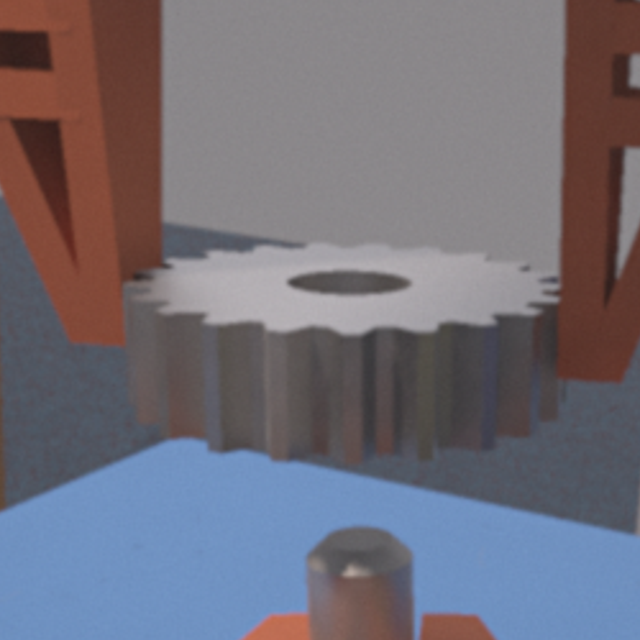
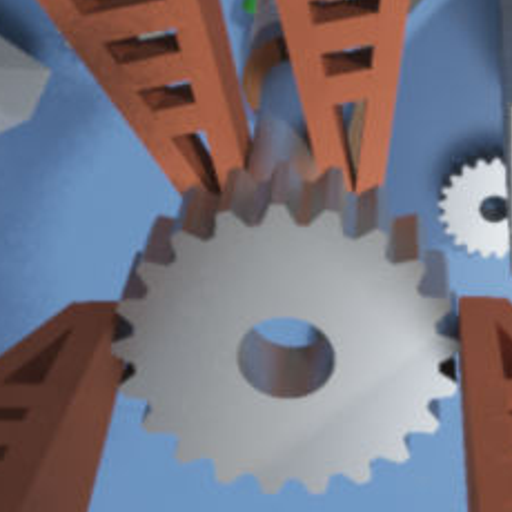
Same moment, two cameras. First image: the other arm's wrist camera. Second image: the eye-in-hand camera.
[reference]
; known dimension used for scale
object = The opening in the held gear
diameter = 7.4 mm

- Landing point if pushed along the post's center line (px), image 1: (354, 515)
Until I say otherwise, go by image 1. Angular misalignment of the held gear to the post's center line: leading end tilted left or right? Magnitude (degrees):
Left, 2°
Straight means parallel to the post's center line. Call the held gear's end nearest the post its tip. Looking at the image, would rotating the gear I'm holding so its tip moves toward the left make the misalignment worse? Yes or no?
Yes
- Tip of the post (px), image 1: (358, 538)
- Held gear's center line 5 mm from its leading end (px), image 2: (288, 343)
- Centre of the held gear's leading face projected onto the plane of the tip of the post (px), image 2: (296, 259)
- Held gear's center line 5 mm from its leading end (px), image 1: (349, 316)
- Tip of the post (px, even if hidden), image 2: (278, 221)
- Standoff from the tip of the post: 7.7 mm
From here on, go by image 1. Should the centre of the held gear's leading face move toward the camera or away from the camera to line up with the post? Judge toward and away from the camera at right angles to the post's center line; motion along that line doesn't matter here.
Toward
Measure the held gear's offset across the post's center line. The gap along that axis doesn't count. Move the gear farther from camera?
No
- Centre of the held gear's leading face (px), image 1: (350, 397)
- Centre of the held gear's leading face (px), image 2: (292, 308)
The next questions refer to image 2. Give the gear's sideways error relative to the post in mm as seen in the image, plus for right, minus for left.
+1.8 mm
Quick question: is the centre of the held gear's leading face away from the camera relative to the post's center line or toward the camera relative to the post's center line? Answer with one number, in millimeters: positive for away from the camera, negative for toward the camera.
3.6
